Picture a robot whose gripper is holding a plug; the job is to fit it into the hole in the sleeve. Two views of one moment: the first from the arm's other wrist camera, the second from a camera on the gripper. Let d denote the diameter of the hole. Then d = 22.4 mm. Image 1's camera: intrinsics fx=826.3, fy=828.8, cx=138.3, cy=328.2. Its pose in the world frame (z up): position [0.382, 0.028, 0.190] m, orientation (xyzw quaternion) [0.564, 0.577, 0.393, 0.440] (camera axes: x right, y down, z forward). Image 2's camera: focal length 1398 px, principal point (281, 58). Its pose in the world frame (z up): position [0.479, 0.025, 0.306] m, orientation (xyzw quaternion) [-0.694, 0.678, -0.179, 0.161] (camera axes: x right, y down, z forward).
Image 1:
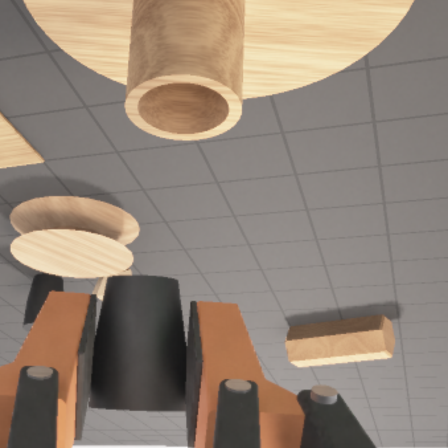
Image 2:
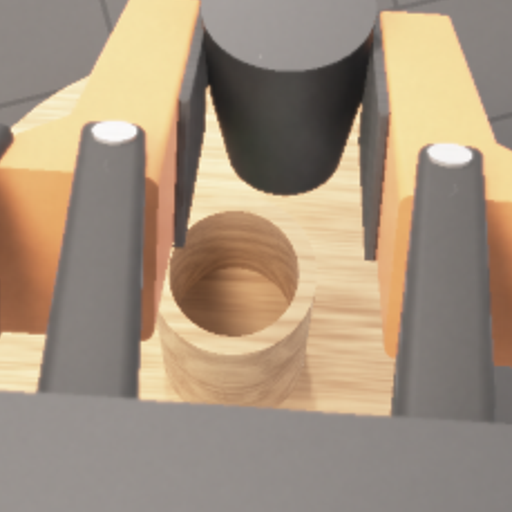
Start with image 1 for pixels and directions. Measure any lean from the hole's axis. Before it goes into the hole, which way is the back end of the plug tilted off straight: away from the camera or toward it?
The back end is tilted 14.2° away from the camera.
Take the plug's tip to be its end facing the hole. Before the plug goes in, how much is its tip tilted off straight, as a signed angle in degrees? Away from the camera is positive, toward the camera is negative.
-14.2°
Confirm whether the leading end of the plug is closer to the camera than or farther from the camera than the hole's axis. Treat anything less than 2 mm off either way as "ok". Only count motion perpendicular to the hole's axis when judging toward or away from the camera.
farther
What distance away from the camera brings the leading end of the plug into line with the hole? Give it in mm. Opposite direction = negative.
-4
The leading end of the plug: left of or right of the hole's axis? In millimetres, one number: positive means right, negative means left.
-7
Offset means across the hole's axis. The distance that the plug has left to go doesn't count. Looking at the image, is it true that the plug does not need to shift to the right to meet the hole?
No
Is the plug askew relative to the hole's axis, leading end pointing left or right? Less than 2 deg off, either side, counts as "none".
none
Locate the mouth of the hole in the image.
(183, 109)
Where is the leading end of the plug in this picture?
(142, 279)
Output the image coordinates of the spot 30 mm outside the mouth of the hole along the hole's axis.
(177, 222)
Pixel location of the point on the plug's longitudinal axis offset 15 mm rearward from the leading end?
(140, 344)
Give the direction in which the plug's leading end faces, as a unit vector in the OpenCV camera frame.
[0.04, -1.00, 0.06]
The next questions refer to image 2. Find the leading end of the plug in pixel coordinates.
(284, 149)
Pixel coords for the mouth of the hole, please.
(233, 272)
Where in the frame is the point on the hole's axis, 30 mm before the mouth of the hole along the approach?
(233, 206)
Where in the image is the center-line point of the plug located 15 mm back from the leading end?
(286, 81)
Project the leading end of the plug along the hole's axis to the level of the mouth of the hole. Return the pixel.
(276, 252)
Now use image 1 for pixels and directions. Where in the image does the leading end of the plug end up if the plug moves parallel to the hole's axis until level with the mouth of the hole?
(153, 116)
